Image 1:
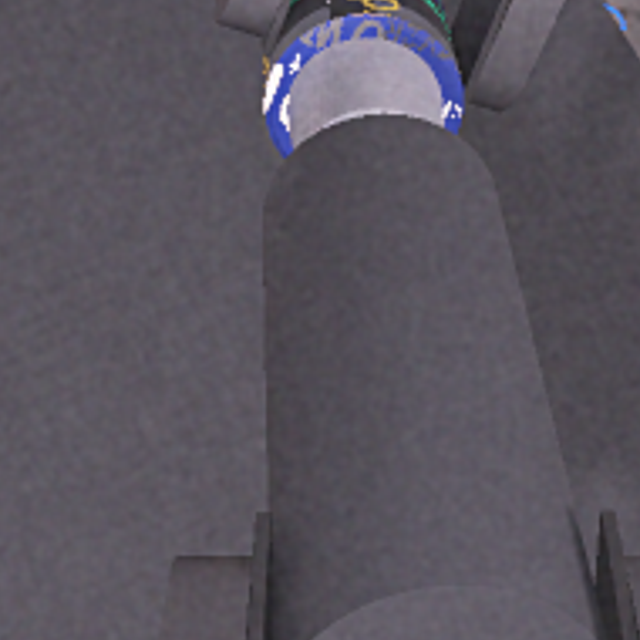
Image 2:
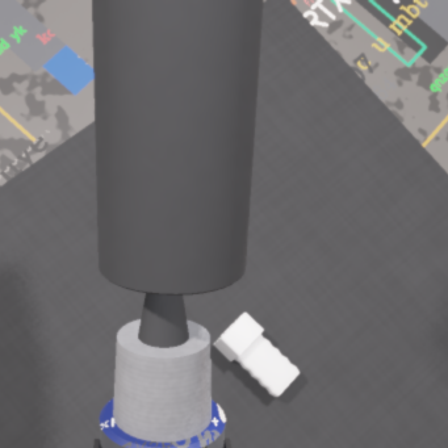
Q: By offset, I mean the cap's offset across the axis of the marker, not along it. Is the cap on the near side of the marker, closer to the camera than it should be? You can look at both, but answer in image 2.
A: Yes
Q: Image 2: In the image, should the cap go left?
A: Yes
